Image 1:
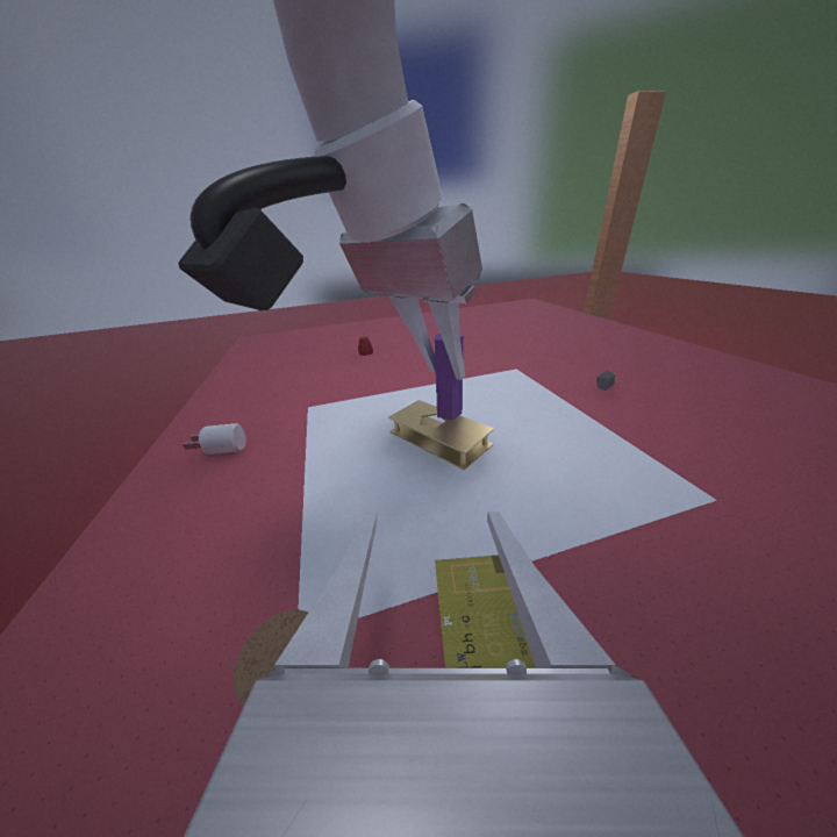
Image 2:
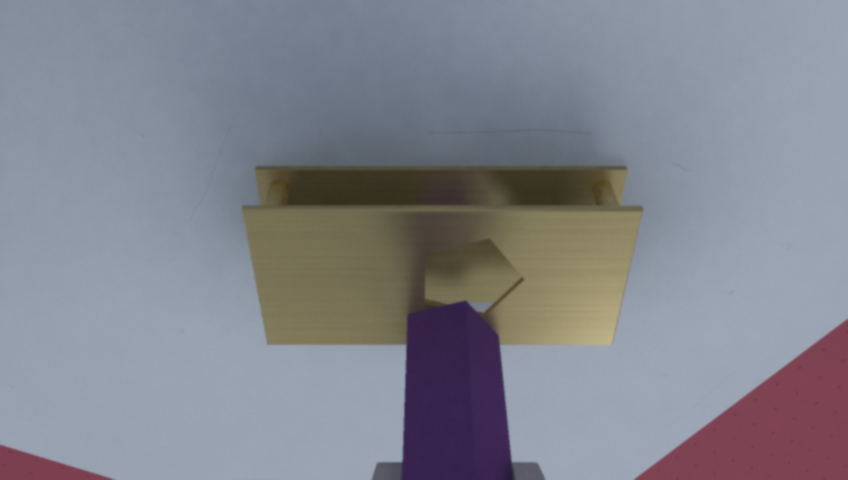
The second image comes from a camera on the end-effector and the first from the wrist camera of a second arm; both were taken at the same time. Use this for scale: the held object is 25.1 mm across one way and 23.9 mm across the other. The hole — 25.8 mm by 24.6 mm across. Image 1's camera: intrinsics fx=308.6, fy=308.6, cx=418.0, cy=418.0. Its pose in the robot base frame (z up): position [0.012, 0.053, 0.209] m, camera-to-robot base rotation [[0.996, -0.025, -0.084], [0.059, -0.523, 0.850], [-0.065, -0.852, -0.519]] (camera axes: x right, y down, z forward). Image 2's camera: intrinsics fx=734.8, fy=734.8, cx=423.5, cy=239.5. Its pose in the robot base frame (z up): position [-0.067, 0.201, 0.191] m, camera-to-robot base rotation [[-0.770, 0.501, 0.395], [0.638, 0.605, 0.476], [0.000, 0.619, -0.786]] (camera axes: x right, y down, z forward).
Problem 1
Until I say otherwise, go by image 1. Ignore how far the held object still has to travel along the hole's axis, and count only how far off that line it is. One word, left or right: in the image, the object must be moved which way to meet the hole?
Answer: left
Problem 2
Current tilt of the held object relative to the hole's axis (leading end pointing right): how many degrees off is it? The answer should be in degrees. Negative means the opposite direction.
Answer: 0
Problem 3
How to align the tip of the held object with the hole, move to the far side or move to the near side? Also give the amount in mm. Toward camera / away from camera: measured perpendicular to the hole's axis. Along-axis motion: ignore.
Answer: 11.5 mm to the near side
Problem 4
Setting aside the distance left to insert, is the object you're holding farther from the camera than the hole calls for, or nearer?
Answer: Farther
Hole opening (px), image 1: (431, 420)
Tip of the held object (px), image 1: (448, 413)
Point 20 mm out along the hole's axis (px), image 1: (431, 401)
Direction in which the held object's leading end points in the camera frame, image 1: [0.06, 0.85, 0.52]
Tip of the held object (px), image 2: (448, 335)
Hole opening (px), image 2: (469, 279)
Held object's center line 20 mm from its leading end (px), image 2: (450, 395)
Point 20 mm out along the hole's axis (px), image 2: (473, 338)
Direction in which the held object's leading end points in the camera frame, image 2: [0.01, -0.62, 0.79]
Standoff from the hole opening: 0.2 mm
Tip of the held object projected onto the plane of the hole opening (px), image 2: (448, 334)
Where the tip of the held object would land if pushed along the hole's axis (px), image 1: (448, 413)
